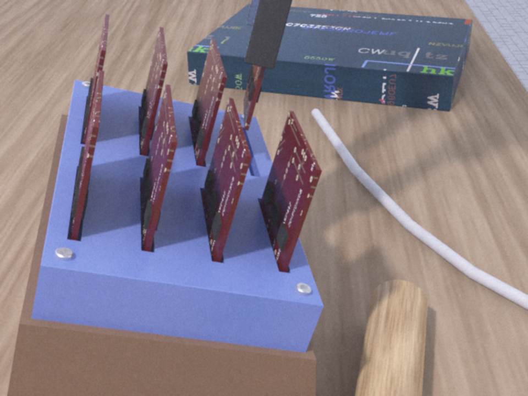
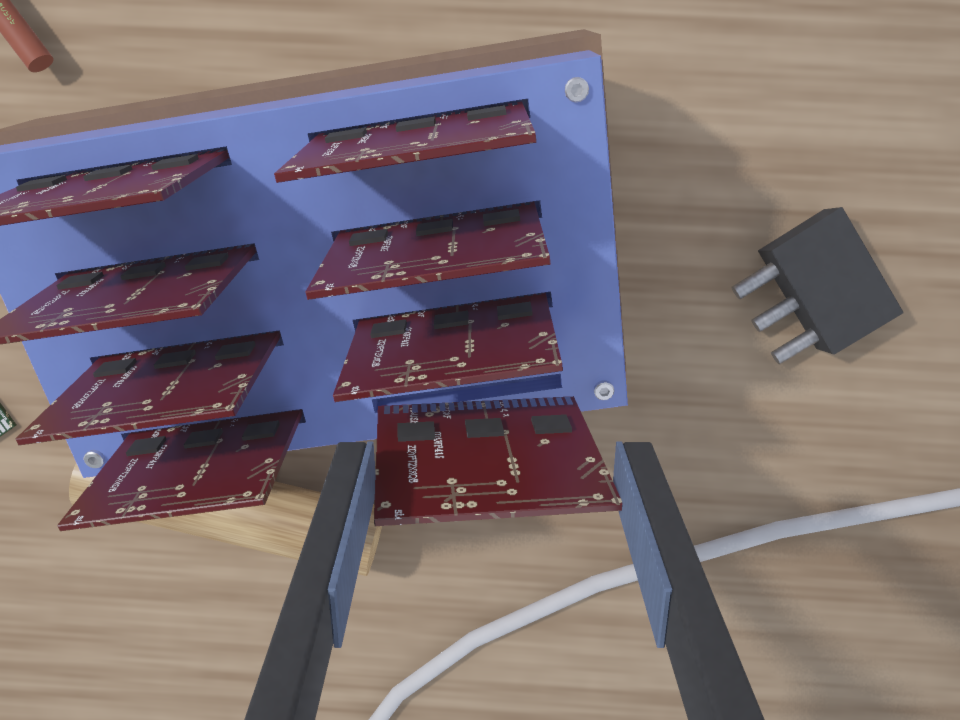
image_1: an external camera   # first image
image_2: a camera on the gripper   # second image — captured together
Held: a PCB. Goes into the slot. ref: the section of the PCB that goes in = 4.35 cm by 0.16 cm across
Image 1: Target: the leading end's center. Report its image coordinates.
(245, 114)
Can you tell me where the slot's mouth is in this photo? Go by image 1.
(247, 150)
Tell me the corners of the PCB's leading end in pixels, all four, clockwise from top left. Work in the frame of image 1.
(243, 100), (246, 101), (248, 130), (244, 129)
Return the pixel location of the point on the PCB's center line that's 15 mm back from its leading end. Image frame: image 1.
(255, 78)
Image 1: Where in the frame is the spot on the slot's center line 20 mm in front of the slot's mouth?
(261, 104)
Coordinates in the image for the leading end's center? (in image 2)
(476, 403)
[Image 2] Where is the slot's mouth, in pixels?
(466, 393)
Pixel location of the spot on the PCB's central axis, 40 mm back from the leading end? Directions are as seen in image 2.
(499, 512)
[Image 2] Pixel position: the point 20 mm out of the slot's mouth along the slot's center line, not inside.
(465, 437)
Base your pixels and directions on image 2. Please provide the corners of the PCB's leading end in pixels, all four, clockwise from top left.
(379, 405), (572, 395), (572, 402), (379, 411)
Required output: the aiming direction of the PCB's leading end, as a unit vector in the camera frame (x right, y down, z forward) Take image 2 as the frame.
[-0.10, -0.42, 0.90]
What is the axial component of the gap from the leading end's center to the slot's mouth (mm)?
13.4 mm
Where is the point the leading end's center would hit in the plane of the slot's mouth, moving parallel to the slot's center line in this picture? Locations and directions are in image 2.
(476, 376)
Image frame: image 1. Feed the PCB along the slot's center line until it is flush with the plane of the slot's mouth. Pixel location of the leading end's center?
(236, 144)
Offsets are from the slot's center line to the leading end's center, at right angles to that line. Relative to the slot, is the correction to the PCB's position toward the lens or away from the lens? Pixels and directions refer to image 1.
Toward the lens
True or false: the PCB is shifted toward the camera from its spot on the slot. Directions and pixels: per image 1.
False
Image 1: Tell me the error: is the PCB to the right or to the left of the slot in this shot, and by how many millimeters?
To the left, 4.8 millimeters
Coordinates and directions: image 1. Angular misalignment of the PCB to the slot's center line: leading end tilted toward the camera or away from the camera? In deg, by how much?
toward, 6 deg
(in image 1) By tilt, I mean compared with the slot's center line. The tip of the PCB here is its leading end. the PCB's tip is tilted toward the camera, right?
yes
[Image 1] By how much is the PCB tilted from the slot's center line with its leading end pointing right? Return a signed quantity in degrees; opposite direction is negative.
+1
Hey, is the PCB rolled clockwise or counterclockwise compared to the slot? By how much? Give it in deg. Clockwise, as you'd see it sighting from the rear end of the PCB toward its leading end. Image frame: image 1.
clockwise, 9 deg
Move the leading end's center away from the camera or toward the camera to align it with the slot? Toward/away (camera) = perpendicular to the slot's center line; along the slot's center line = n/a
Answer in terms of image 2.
away
